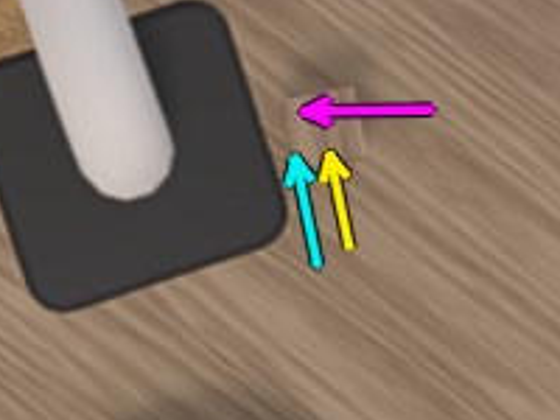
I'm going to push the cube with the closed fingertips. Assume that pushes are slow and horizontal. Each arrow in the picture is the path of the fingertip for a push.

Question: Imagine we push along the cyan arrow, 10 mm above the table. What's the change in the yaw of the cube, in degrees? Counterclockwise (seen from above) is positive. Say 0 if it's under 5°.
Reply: -29

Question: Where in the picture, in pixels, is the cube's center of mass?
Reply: (323, 131)

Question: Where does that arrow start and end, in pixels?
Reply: From (317, 264) to (295, 158)
